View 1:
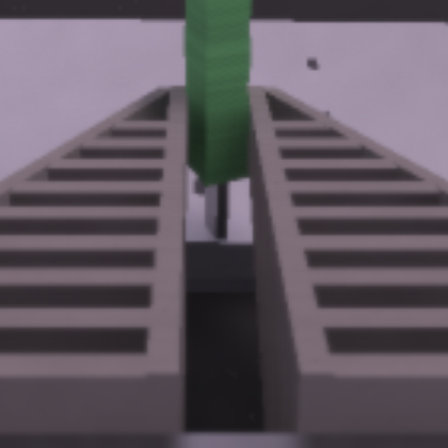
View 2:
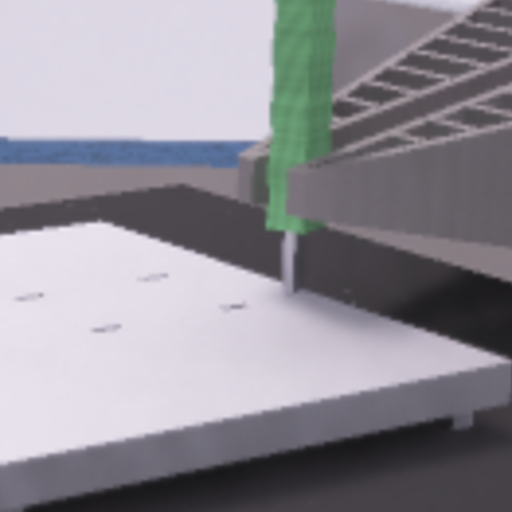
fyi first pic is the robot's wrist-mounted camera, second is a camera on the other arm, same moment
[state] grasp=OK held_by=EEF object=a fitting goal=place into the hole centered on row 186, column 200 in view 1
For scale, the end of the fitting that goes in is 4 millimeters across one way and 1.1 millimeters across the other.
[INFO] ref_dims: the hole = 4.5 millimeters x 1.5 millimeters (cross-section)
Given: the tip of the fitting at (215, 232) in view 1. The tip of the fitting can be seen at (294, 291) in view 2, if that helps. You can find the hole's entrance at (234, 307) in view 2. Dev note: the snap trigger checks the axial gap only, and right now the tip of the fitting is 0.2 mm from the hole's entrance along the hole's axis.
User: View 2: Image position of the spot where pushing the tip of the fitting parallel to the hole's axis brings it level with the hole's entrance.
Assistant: (294, 292)
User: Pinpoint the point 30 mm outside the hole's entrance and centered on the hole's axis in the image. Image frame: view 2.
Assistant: (241, 50)
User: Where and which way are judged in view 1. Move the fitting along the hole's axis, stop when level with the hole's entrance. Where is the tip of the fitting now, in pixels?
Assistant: (215, 233)
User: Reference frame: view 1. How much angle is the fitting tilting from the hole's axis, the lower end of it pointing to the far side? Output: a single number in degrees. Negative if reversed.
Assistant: -0.4
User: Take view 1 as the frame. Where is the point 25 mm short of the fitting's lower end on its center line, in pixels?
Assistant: (217, 25)
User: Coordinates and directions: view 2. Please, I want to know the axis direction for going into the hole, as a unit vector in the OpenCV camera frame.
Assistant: [0.00, 0.94, 0.33]
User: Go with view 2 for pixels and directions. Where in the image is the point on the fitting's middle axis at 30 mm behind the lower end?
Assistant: (303, 40)
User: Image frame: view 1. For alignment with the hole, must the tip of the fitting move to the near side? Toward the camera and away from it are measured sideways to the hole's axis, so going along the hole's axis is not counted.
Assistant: no
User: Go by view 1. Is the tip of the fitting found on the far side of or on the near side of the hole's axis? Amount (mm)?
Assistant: near side, 10 mm
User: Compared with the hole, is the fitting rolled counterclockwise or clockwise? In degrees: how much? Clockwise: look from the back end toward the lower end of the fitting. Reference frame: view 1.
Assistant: Hard to tell from this view: somewhere between 1.0° clockwise and 32.0° counterclockwise. A closer look or another angle would help.
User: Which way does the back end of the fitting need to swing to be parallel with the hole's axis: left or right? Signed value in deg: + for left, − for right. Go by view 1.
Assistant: -0.7
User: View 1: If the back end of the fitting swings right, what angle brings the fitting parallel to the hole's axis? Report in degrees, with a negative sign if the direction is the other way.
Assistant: 0.7
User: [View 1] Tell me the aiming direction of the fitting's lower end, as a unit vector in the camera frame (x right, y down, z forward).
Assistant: [0.00, 0.93, 0.36]
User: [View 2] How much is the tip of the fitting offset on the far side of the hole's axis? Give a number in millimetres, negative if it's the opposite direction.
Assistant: 8
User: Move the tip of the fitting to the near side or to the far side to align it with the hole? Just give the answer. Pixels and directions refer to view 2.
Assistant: near side
